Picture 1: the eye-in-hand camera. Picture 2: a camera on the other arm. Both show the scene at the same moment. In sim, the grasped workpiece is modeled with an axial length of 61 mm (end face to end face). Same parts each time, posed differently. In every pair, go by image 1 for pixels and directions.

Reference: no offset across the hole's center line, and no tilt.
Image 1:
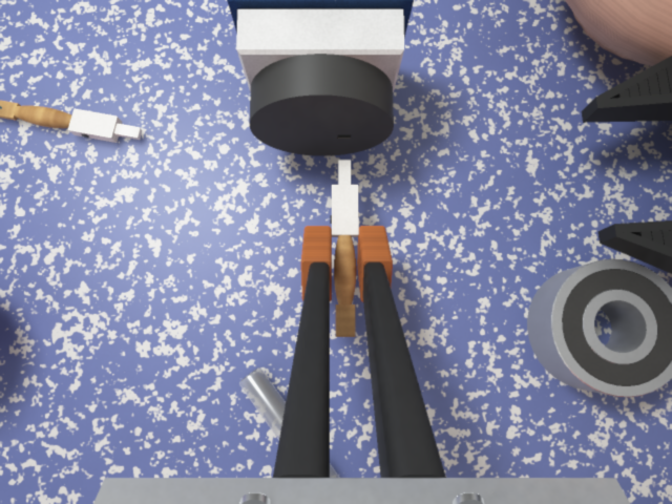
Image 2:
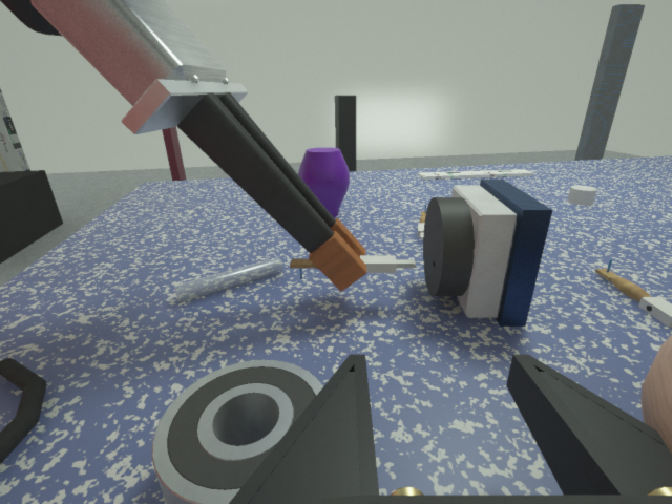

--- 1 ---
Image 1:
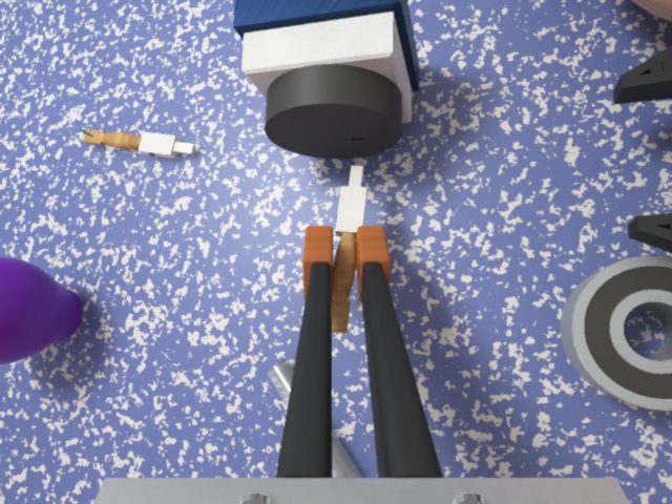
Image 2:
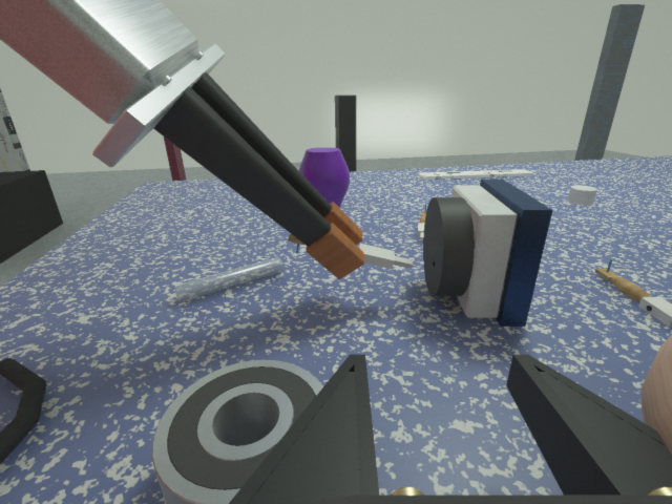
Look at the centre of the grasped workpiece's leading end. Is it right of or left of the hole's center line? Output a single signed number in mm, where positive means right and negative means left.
0

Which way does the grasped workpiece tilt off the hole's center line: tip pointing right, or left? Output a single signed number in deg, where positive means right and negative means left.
+5
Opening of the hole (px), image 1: (358, 139)

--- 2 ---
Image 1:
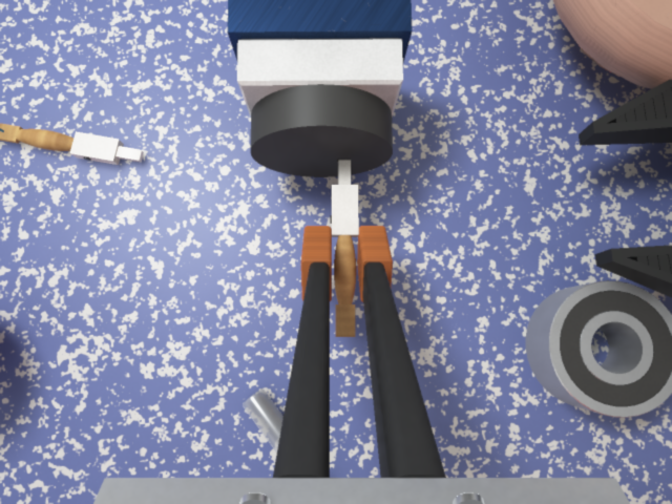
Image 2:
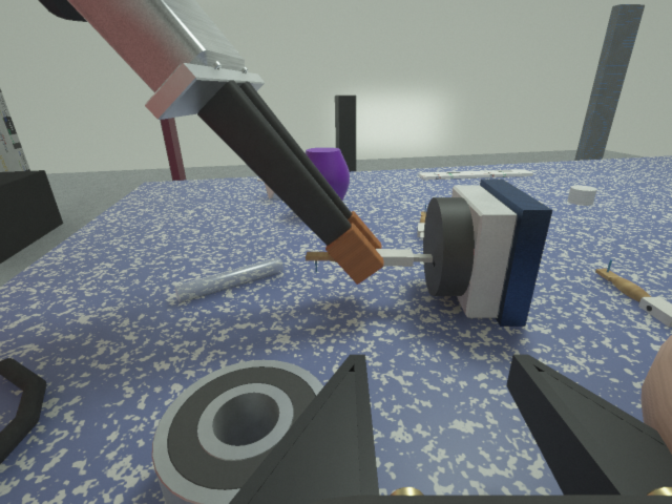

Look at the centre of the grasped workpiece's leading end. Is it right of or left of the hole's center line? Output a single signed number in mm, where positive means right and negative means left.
0

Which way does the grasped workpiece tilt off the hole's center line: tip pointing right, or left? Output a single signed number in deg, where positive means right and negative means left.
0
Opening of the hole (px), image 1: (344, 160)

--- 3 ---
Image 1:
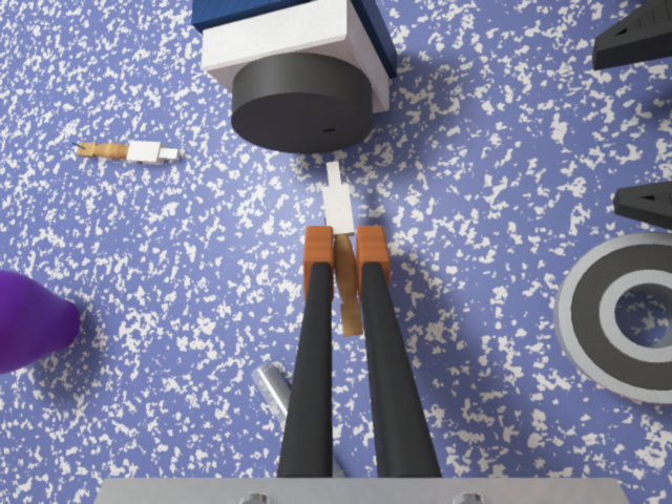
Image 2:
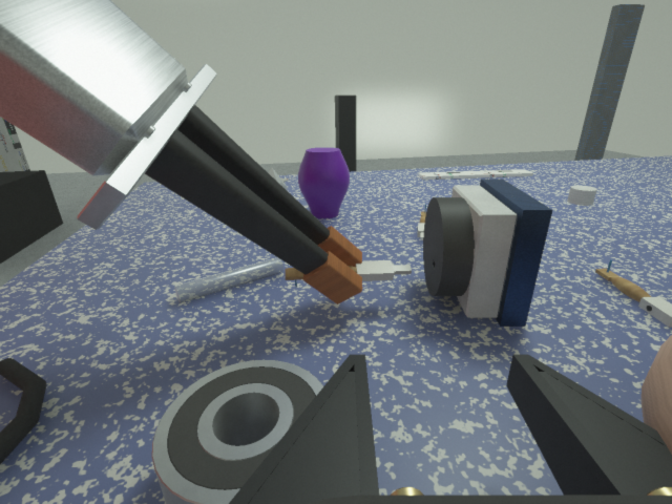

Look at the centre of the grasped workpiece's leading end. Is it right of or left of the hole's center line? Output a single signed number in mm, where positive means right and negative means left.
+1

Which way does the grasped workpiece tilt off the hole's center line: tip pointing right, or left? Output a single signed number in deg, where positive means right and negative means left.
-7
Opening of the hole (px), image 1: (329, 130)

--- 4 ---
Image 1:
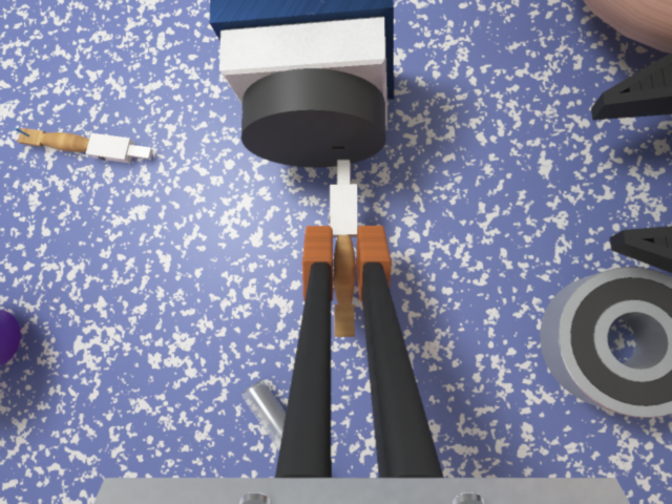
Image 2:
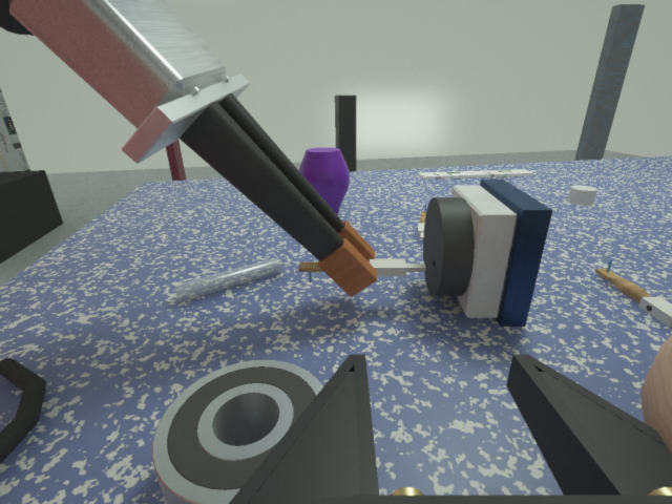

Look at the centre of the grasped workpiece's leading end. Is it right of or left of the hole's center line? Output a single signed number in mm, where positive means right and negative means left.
+2

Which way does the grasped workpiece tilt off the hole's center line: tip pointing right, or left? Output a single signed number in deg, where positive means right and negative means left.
0
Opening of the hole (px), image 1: (338, 148)
